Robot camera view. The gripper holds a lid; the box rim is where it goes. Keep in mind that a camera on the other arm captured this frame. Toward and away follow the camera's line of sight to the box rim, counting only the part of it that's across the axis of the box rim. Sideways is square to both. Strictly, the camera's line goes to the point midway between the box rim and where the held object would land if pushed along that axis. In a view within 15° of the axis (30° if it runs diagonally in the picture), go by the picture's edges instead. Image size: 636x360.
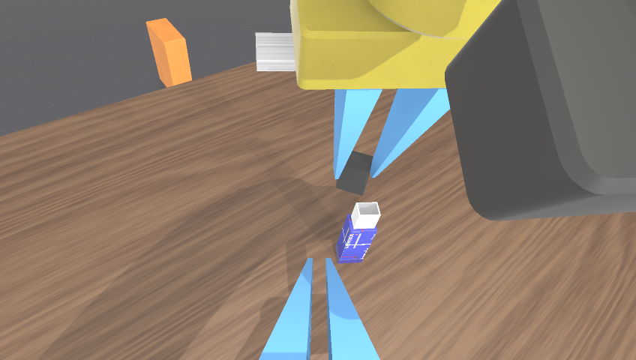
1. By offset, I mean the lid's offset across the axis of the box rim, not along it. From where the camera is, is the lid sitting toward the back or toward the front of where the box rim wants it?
back
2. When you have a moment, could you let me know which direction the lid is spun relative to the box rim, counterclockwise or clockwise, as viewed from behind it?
Clockwise
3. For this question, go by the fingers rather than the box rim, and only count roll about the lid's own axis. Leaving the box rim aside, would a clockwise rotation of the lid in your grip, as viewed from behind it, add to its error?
Yes
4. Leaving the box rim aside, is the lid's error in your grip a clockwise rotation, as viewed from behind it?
Yes
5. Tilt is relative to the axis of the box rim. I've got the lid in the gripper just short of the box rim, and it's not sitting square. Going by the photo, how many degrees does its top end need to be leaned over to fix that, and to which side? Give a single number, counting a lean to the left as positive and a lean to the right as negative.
-6°
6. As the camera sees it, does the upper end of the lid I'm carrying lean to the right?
No
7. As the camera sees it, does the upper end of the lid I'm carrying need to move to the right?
Yes
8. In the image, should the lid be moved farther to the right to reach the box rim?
Yes
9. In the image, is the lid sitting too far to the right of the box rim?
No
